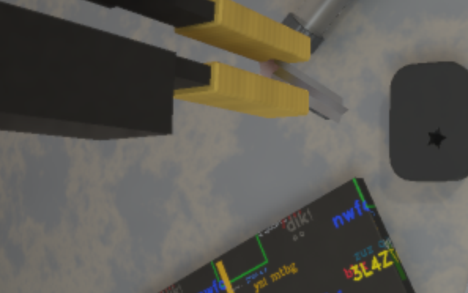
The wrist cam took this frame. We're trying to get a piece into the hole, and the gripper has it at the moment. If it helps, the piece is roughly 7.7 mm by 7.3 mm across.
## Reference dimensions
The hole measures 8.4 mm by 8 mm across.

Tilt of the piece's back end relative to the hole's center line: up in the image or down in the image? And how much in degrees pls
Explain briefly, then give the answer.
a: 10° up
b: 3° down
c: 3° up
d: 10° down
Tip at [337, 111]
30 mm back along its center line: [268, 70]
If it were straight, that would be at [276, 94]
The difference has a component of 22.1 px up in the image
At about 4.24 px/mm, that's 22.1 / 4.24 = 5.2 mm
Its back end leans asin(5.2 / 30) = 10° that way, so its tip points down in the image
=> a

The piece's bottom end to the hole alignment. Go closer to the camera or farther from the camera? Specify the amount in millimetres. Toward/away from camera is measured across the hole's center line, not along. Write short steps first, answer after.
Tip at [337, 111], hole at [435, 138]
Gap along the axis ≈ 80.8 mm
Pushed straight in, it lands at [433, 137]
Its miss has a component of 2.1 px farther from the camera
Scale that way ≈ 2.36 px/mm
Offset = 2.1 / 2.36 = 0.9 mm
=> 0.9 mm closer

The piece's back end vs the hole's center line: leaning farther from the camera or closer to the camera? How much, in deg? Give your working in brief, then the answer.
Tip at [337, 111]
30 mm back along its center line: [268, 70]
If it were straight, that would be at [276, 94]
The difference has a component of 16.3 px farther from the camera
At about 3.38 px/mm, that's 16.3 / 3.38 = 4.8 mm
Its back end leans asin(4.8 / 30) = 9° that way, so its tip points closer to the camera
=> 9° farther
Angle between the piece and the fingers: 14°
